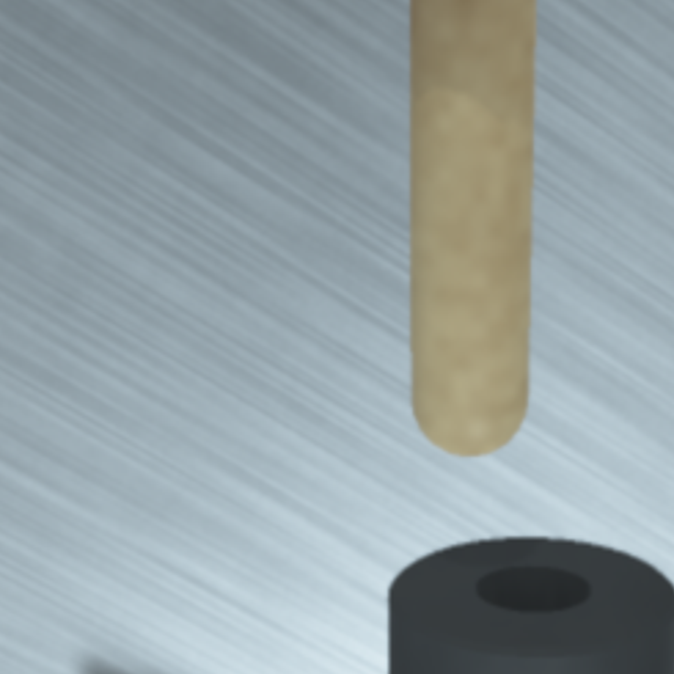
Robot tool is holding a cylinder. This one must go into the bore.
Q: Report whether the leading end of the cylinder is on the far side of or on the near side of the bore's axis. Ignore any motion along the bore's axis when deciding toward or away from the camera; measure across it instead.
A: near side

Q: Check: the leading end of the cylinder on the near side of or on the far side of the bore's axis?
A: near side

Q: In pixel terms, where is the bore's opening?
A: (533, 588)

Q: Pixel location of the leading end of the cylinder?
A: (469, 452)

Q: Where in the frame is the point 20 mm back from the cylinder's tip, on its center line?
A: (471, 115)

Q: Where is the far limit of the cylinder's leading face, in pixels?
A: (469, 444)

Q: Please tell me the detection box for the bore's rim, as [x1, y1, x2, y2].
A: [475, 566, 591, 612]

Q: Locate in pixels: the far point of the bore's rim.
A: (532, 566)

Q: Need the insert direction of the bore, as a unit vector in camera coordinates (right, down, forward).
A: [0.00, 0.93, 0.36]

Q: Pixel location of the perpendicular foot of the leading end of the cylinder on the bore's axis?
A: (536, 443)

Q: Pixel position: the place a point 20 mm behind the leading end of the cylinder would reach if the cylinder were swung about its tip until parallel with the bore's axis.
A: (471, 115)

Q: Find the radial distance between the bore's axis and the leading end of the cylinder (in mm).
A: 4 mm

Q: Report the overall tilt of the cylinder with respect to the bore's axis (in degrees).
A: 0 degrees
